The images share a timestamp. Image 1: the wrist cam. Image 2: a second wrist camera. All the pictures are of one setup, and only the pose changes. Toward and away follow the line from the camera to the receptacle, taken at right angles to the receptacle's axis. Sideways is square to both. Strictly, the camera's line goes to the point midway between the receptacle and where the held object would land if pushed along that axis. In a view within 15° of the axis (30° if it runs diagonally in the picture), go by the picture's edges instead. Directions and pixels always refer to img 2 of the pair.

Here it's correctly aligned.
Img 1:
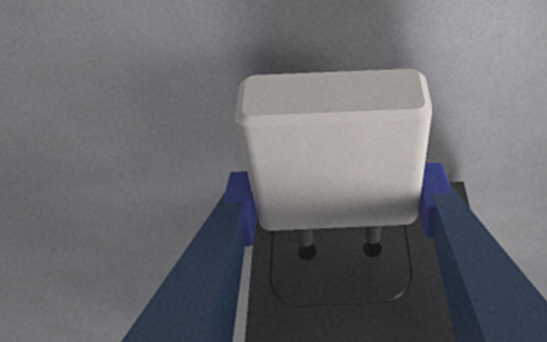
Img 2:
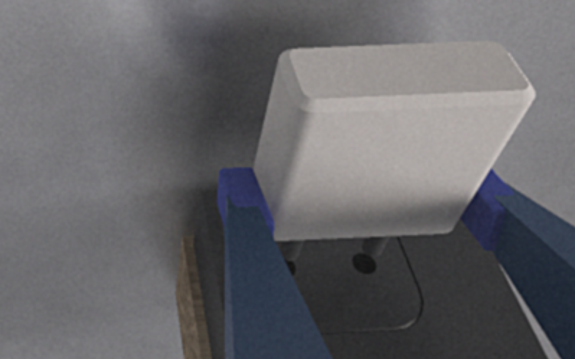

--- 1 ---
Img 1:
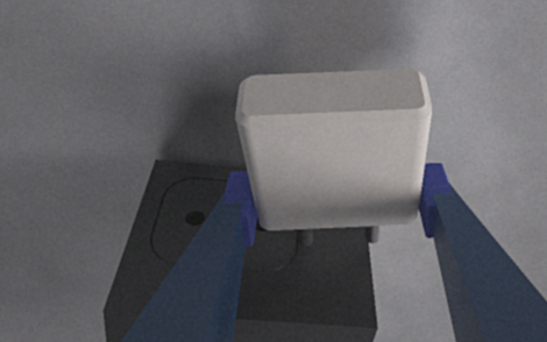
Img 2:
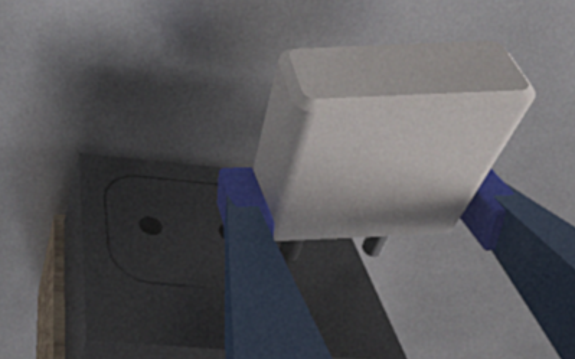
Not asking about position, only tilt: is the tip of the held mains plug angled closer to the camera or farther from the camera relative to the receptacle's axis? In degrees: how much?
Farther, 14°
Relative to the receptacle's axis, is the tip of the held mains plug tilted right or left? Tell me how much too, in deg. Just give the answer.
Right, 5°
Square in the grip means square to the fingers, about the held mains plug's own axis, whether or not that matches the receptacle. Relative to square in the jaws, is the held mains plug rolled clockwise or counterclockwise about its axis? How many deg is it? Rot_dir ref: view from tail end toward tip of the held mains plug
0°
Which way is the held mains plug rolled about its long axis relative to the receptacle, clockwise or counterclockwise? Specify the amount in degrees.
0°

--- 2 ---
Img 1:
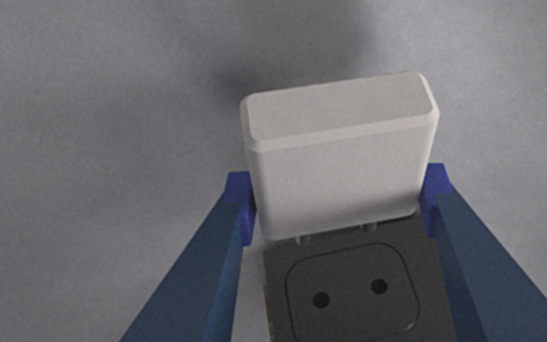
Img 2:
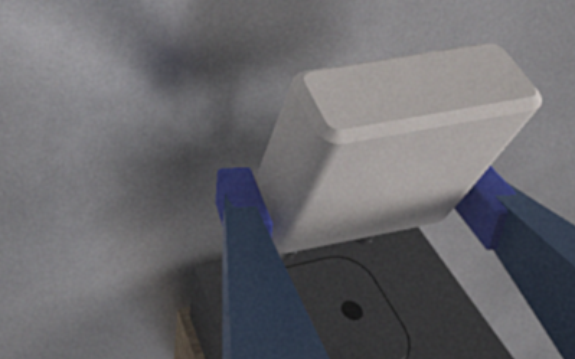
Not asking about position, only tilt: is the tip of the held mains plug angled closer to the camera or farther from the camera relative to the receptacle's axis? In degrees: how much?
Farther, 6°
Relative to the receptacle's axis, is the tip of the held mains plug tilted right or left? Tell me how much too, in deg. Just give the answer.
Left, 7°
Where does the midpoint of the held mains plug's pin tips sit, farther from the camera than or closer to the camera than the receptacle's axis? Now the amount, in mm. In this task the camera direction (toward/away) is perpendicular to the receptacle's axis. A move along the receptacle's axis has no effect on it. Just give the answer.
Farther, 0.1 mm
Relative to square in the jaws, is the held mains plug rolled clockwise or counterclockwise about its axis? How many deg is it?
Counterclockwise, 10°
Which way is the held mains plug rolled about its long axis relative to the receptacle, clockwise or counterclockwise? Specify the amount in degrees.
Clockwise, 1°

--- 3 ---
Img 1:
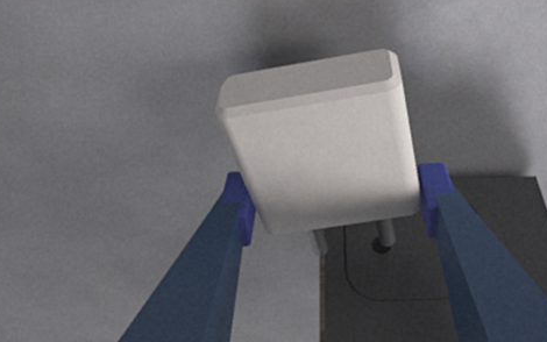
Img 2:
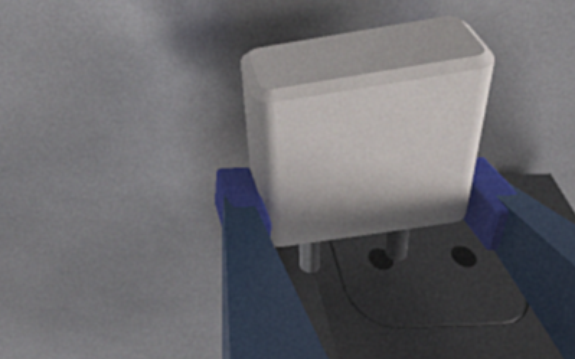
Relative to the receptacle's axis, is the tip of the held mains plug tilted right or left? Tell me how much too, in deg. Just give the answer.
Right, 12°
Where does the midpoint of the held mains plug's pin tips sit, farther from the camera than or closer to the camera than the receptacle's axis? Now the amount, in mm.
Closer, 12.4 mm
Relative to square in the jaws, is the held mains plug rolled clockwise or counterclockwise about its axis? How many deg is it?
Clockwise, 1°
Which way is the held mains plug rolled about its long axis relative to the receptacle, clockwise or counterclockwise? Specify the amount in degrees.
Counterclockwise, 1°

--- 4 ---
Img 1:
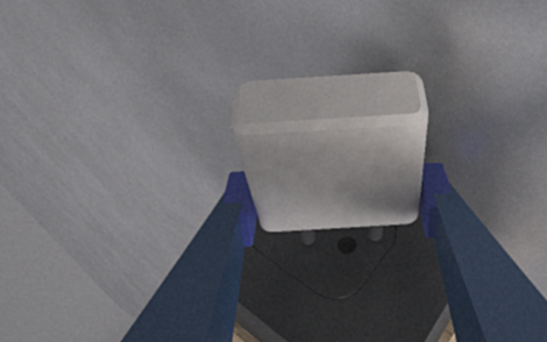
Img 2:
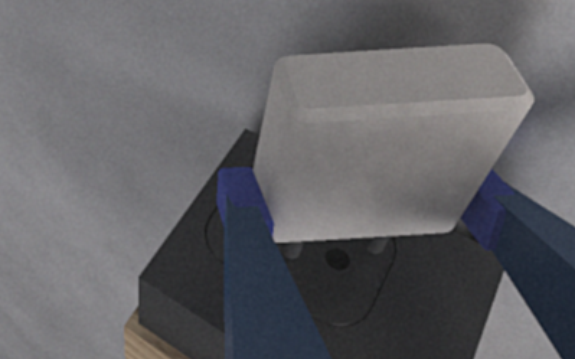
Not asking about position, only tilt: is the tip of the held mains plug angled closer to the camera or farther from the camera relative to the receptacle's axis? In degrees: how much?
0°
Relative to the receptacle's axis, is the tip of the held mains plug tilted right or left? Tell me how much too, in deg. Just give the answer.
0°
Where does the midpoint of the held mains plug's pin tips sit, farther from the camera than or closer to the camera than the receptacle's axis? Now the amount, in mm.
Closer, 0.6 mm
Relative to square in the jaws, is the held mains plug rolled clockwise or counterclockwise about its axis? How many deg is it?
0°
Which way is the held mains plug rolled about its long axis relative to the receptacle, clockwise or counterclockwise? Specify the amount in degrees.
Counterclockwise, 39°
